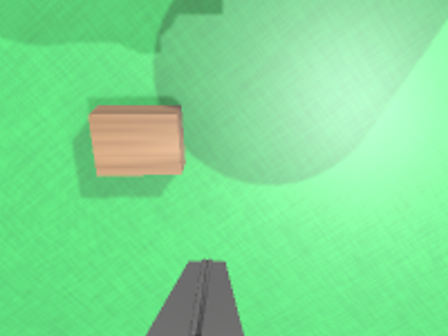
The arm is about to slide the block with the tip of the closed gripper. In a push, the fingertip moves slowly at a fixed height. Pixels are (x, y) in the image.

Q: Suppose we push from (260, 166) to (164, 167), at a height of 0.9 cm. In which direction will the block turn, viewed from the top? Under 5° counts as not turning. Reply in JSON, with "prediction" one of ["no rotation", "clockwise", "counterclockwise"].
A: {"prediction": "clockwise"}
